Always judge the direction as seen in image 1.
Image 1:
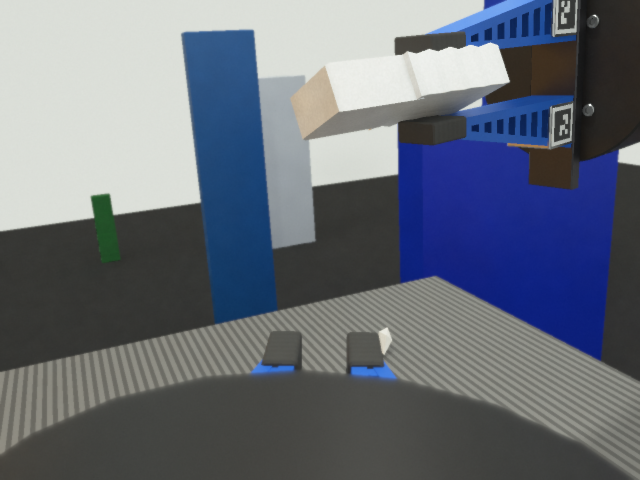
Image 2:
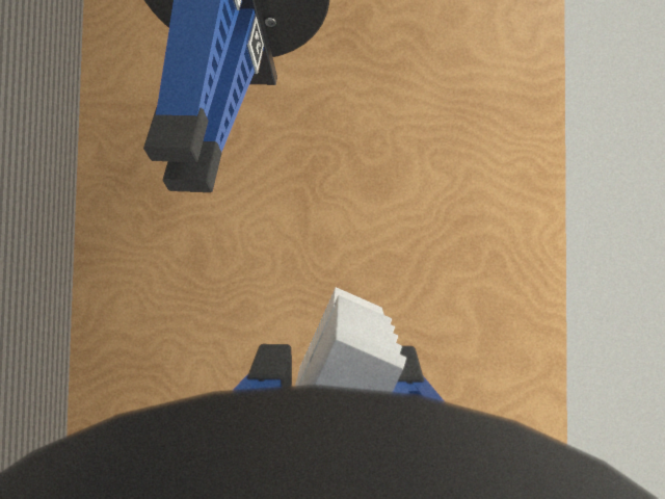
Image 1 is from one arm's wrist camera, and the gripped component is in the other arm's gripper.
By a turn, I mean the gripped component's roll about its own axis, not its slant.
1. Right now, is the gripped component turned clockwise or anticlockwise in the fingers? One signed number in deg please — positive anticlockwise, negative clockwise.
23

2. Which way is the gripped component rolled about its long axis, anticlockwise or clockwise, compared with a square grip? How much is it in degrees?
anticlockwise, 23°
